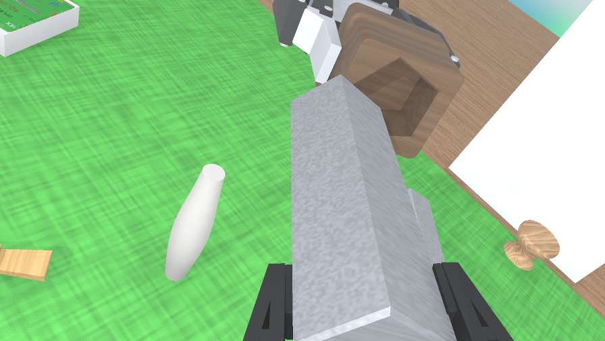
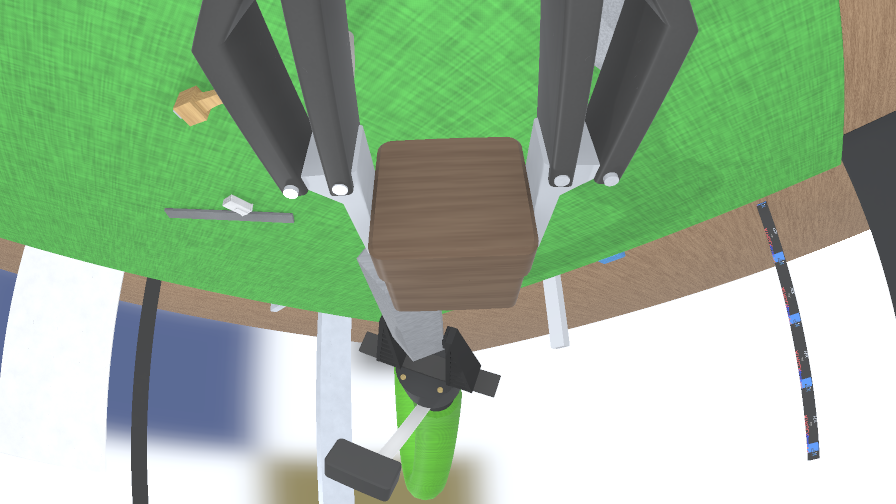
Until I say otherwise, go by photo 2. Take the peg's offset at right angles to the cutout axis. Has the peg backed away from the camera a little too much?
Yes

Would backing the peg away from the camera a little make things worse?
Yes

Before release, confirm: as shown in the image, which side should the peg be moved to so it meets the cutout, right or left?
Right
